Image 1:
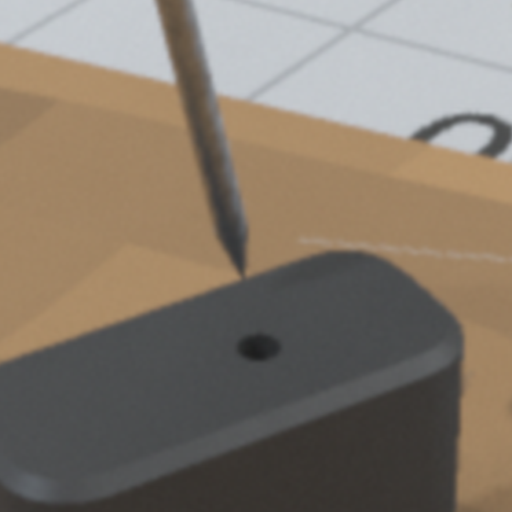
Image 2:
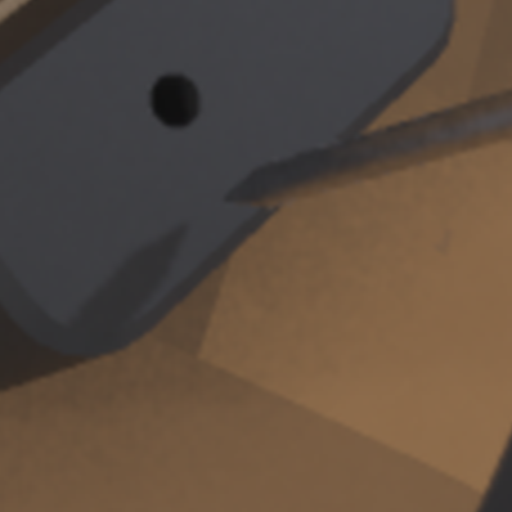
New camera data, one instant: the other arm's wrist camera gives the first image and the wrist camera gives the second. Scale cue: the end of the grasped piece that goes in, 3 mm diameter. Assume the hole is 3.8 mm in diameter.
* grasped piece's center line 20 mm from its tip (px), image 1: (189, 62)
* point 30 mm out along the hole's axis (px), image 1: (249, 15)
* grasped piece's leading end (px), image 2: (225, 198)
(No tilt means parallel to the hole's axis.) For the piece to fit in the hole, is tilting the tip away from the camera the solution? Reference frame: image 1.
Yes
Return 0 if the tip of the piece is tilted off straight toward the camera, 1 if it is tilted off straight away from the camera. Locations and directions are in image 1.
0
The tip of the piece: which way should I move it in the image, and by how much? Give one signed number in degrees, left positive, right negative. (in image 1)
11°
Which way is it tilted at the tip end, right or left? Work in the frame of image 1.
right
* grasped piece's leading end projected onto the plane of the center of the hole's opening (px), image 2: (210, 204)
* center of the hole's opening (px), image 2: (175, 100)
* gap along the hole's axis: 2.1 mm
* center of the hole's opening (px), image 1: (258, 347)
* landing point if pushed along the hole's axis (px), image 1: (243, 297)
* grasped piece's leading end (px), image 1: (242, 276)
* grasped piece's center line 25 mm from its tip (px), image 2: (482, 122)
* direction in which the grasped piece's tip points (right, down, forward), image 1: [0.18, 0.71, 0.69]
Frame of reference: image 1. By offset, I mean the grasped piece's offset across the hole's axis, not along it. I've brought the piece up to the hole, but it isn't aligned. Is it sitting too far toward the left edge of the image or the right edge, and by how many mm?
The left edge, 1.2 mm
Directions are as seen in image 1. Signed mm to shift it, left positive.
-1.2 mm
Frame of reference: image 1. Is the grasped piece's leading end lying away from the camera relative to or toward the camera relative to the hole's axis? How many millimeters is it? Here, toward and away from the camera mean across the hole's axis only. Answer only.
away, 7.4 mm
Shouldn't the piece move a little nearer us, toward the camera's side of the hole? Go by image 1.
Yes
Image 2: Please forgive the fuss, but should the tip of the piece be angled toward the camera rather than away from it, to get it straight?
No
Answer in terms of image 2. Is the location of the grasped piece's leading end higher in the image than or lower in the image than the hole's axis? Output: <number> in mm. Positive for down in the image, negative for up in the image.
7.5
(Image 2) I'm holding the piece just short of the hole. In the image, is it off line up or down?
down
